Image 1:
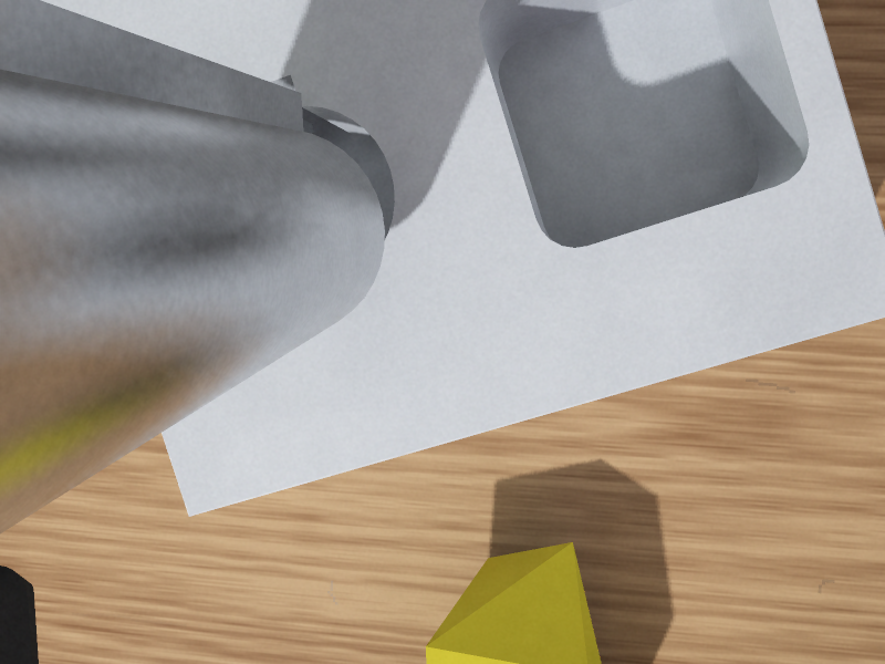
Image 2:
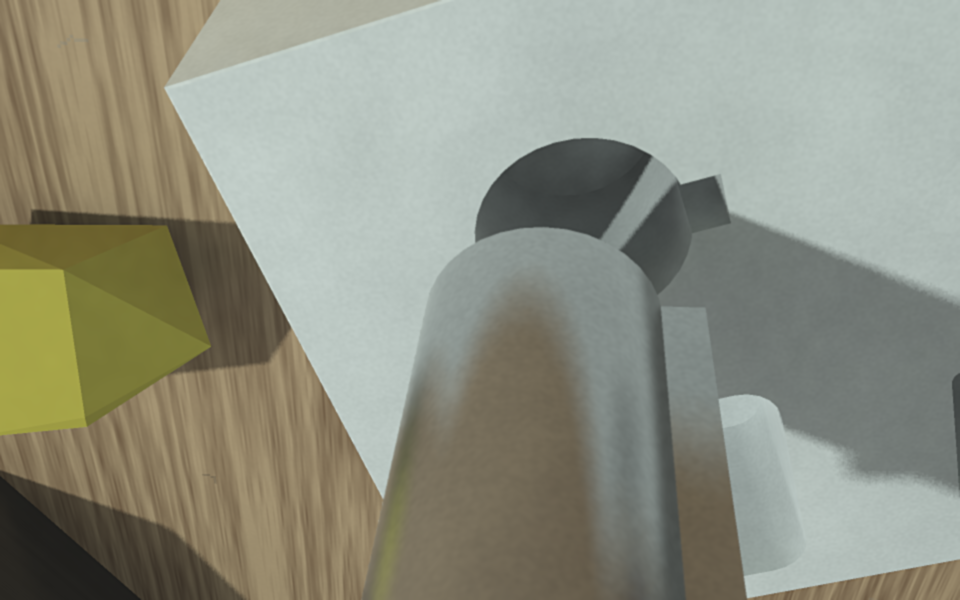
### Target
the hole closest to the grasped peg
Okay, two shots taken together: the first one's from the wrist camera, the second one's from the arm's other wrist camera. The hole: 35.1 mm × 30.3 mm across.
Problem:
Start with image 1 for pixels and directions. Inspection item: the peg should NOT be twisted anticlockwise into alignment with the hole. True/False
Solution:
False
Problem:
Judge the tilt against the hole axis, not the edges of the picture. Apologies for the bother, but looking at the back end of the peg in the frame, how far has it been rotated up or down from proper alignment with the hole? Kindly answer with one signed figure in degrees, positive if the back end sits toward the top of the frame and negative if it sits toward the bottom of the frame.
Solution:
-4°
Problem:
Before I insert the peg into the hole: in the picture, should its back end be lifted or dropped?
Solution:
Lifted
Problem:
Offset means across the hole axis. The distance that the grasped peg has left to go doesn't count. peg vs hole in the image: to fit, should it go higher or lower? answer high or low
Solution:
high
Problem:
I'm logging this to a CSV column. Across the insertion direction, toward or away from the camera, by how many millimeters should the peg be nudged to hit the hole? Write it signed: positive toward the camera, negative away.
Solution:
-3
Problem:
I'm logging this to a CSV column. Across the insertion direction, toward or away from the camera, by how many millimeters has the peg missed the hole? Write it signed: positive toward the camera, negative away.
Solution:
3
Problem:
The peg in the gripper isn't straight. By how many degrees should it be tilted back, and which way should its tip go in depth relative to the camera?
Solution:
2°, tip toward the camera
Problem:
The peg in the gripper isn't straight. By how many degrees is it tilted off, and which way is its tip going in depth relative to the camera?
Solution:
2°, tip away from the camera
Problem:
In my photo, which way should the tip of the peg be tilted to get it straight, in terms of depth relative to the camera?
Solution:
Toward the camera
